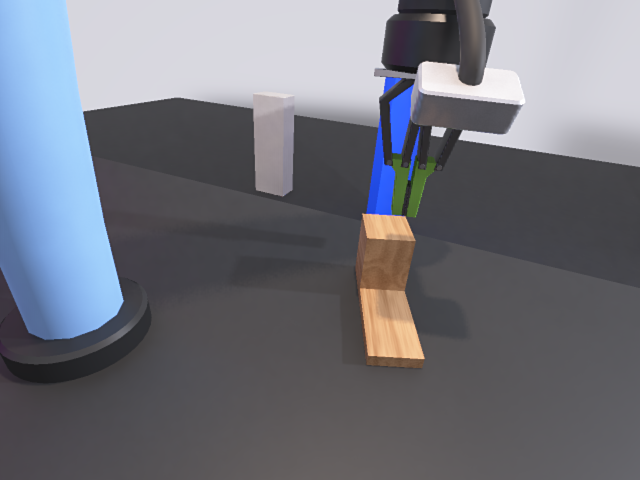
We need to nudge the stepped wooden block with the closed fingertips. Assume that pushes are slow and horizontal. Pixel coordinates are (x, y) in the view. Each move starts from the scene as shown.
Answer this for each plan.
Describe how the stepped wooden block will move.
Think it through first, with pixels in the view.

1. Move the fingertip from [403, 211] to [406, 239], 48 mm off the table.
Center of mass: [383, 268]
Looking along the push, its line passes 17 mm left of the center of mass.
Pushing on the left turns it clockwise.
Answer: It slides, and turns clockwise by about 10° (seen from above).

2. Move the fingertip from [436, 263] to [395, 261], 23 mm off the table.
Center of mass: [383, 268]
Looking along the push, its line passes 15 mm right of the center of mass.
Pushing on the right turns it counterclockwise.
Answer: It slides, and turns counterclockwise by about 15° (seen from above).

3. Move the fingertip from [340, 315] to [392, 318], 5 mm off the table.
Center of mass: [383, 268]
Looking along the push, its line passes 41 mm right of the center of mass.
Pushing on the right turns it counterclockwise.
Answer: It slides, and turns counterclockwise by about 35° (seen from above).
